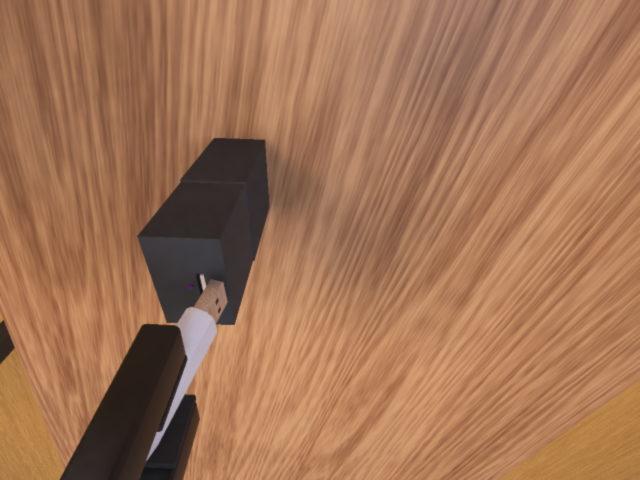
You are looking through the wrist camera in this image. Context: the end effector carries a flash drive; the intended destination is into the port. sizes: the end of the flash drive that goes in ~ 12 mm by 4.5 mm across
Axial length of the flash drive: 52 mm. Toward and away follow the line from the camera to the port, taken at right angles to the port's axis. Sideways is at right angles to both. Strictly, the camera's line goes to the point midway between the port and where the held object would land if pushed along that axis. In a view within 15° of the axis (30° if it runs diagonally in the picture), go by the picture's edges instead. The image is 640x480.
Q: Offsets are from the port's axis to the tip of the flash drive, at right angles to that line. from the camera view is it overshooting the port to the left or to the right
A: to the right

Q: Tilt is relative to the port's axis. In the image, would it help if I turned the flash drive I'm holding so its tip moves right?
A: No

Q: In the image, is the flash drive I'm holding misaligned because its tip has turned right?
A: Yes

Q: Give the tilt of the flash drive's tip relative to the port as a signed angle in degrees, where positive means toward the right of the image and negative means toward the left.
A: +8°

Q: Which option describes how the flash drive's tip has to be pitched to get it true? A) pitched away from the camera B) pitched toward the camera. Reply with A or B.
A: A

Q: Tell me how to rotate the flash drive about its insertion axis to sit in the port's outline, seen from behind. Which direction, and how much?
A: Counterclockwise, 4 degrees

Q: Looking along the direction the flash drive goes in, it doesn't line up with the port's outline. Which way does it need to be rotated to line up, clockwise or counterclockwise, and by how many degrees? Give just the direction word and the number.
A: counterclockwise 4

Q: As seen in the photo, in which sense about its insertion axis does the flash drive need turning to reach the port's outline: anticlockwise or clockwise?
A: anticlockwise

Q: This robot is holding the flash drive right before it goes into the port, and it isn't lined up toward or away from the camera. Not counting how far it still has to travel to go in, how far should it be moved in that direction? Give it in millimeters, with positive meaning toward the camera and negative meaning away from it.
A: -3.8 mm
